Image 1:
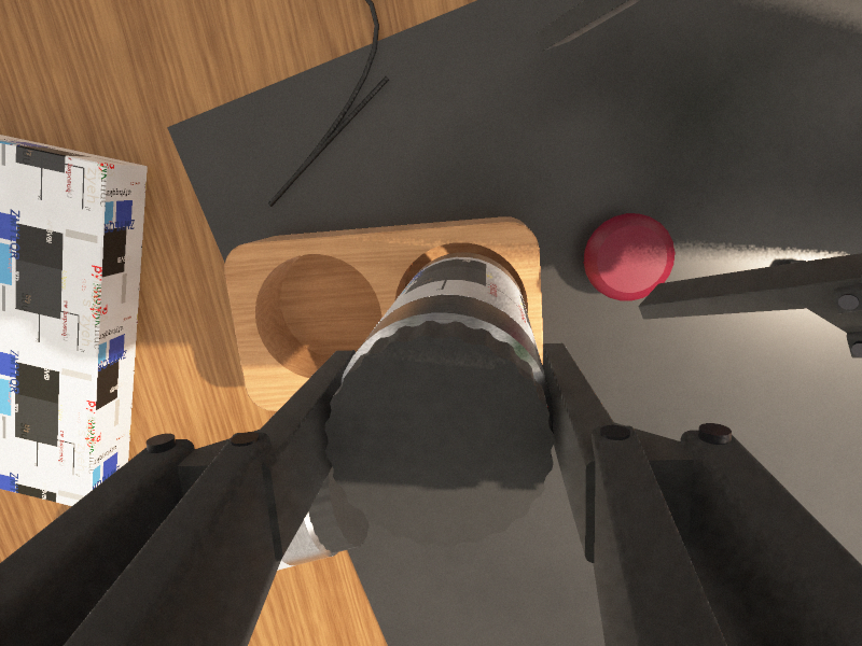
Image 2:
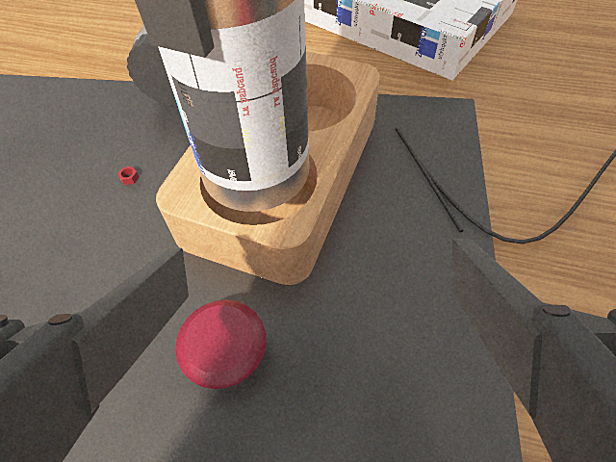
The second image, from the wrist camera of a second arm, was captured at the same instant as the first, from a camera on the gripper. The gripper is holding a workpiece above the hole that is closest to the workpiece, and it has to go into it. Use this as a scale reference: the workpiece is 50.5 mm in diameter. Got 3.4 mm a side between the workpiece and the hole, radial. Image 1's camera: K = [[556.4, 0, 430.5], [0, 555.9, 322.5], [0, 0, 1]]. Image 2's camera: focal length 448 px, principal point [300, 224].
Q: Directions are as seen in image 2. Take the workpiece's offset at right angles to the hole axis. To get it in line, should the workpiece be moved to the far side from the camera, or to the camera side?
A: To the far side from the camera, 1.2 mm.
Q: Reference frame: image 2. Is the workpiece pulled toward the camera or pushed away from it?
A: pulled
